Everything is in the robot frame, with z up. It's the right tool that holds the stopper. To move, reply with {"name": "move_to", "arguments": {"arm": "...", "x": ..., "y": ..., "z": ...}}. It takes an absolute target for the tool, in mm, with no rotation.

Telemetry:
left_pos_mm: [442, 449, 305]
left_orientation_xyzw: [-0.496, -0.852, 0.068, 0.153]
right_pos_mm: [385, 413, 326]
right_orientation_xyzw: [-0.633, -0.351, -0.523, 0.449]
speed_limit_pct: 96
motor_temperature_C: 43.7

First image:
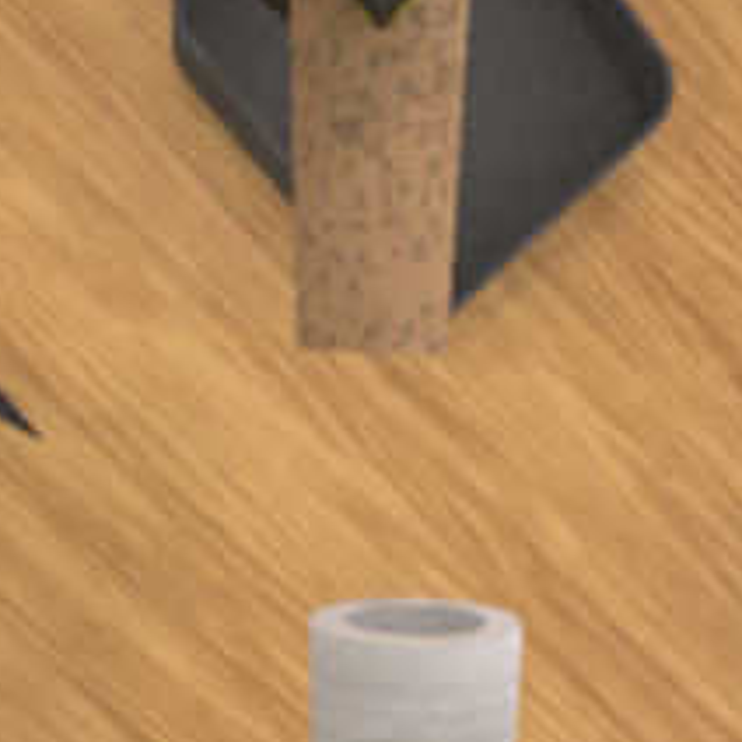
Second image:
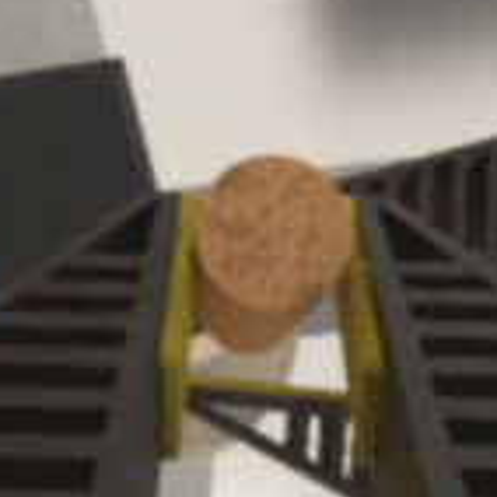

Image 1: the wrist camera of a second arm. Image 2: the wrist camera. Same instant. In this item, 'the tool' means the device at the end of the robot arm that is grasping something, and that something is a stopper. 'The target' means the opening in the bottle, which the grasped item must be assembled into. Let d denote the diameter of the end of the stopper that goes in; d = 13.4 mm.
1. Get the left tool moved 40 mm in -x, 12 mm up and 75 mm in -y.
{"name": "move_to", "arguments": {"arm": "left", "x": 402, "y": 374, "z": 317}}
